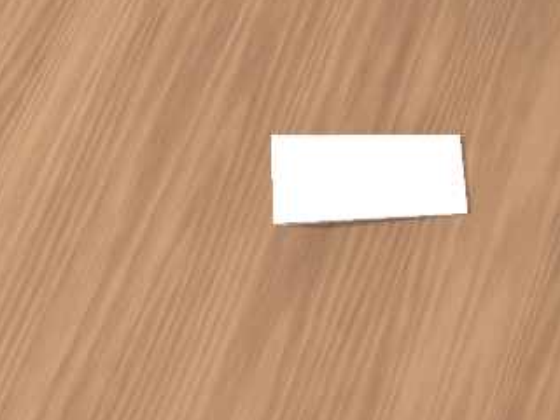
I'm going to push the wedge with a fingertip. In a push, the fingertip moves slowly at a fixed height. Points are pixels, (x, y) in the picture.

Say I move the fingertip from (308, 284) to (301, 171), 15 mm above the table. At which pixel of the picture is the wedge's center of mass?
(347, 179)

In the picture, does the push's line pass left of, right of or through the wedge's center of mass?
Left of it

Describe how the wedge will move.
It slides, and turns clockwise by about 50° (seen from above).
